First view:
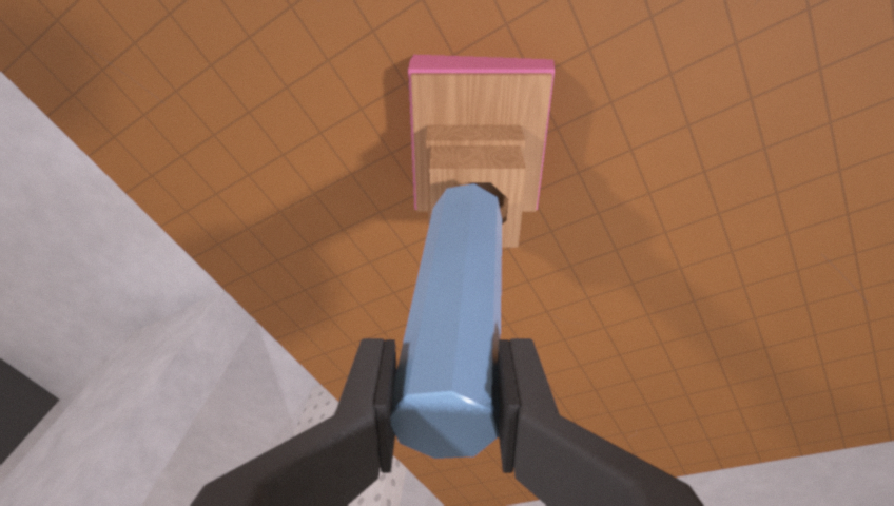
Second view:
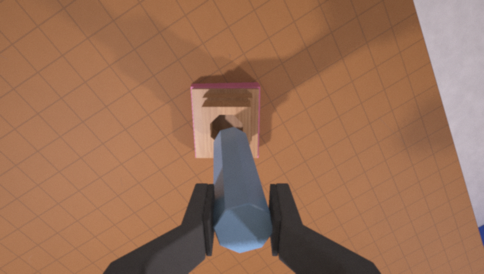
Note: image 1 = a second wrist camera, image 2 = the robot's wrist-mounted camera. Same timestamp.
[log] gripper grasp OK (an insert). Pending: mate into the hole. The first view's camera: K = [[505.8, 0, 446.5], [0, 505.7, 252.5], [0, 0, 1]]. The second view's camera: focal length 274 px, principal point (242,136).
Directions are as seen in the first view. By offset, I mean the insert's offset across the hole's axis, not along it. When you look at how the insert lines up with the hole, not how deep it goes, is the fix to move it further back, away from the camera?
Yes
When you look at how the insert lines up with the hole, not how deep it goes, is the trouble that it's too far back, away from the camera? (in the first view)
No
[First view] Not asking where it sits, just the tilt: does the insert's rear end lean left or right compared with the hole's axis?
Left
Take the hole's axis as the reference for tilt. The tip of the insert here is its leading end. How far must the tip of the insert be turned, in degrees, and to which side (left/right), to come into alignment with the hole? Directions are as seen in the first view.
5 degrees, left
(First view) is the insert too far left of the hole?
yes
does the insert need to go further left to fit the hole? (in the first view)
no
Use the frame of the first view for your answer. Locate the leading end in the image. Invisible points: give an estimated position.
(467,213)
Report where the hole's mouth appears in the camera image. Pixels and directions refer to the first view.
(476,210)
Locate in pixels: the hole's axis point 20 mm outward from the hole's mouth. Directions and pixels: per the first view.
(478,239)
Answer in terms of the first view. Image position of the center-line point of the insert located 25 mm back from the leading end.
(462,254)
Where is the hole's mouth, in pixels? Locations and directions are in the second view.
(226,130)
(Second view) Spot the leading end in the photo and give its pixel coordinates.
(231,143)
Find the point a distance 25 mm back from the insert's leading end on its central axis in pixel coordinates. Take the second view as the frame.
(233,158)
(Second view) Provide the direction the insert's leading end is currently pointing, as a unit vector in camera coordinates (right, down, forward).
[-0.09, -0.37, 0.93]
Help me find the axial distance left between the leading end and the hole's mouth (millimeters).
11.6
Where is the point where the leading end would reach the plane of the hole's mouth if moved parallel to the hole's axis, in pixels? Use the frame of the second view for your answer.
(231,137)
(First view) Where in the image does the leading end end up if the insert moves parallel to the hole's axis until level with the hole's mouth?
(466,197)
